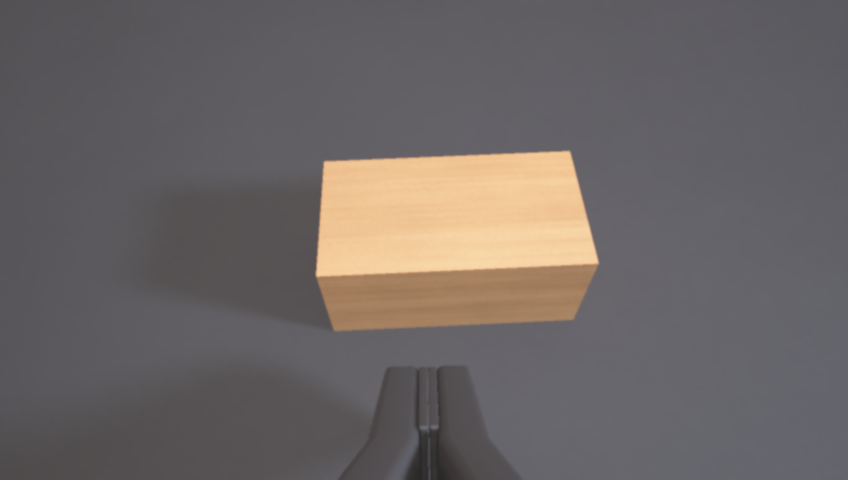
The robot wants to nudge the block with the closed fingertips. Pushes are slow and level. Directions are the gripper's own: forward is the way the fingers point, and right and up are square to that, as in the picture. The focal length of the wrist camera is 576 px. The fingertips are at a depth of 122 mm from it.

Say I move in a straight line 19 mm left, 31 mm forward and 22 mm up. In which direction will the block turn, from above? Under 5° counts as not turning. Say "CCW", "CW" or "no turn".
CW

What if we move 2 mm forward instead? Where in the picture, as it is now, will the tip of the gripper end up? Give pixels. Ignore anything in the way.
(429, 400)

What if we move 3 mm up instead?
(428, 393)

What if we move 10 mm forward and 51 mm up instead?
(424, 158)
